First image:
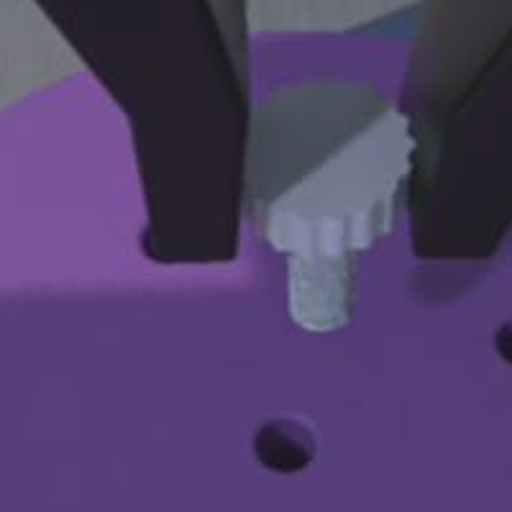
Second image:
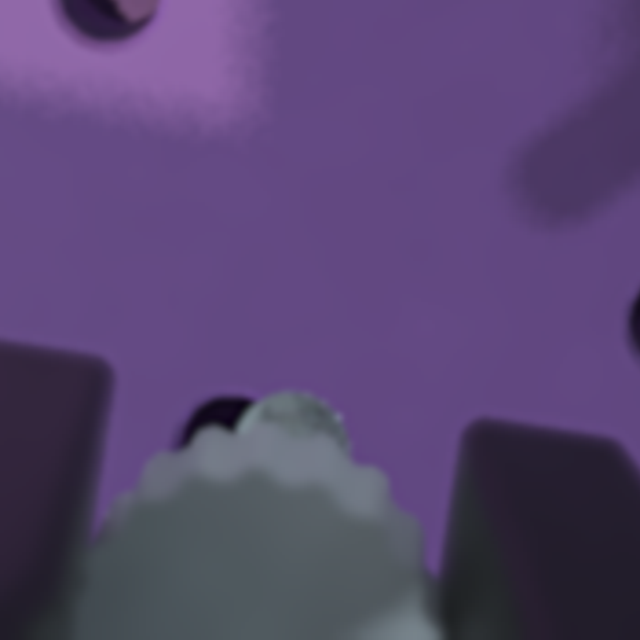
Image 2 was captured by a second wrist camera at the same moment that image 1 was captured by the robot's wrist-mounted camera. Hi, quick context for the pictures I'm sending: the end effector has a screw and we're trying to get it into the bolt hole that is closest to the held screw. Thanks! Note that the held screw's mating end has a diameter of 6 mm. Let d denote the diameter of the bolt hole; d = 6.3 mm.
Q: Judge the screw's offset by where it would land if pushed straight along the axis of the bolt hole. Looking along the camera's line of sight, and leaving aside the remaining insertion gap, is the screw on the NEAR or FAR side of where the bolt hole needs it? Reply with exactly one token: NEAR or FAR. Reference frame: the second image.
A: NEAR

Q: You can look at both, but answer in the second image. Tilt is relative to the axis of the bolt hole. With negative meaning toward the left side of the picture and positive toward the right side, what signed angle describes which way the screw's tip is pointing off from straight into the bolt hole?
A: +4.8°

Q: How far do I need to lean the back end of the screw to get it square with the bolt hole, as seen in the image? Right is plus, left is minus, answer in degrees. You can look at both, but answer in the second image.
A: 4.8°

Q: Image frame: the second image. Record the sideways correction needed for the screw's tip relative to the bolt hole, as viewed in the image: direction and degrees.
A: Left, 4.8°

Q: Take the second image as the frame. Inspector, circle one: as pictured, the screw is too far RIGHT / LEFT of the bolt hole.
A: Right
